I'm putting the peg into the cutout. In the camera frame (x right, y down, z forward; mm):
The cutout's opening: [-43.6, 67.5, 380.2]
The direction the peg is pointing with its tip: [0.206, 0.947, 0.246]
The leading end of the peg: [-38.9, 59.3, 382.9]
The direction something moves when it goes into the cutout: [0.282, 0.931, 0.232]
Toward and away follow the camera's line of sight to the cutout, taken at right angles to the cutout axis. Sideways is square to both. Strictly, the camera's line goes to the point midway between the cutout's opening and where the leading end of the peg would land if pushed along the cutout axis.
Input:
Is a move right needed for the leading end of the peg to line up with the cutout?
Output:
no
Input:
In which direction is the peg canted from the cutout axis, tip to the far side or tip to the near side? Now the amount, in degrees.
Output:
2° to the far side
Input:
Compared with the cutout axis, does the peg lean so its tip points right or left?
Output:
left
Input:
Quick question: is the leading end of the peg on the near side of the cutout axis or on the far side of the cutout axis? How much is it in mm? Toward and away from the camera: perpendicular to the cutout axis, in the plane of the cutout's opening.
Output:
3.0 mm to the far side
